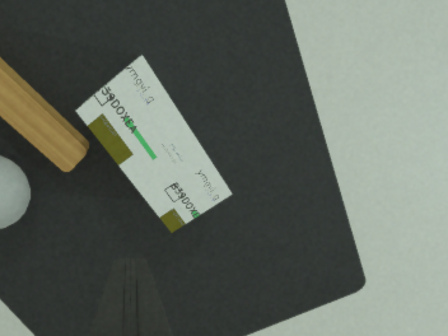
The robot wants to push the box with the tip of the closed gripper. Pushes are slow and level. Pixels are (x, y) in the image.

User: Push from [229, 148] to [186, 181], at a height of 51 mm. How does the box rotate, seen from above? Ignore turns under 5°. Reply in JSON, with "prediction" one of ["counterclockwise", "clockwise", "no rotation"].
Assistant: {"prediction": "clockwise"}
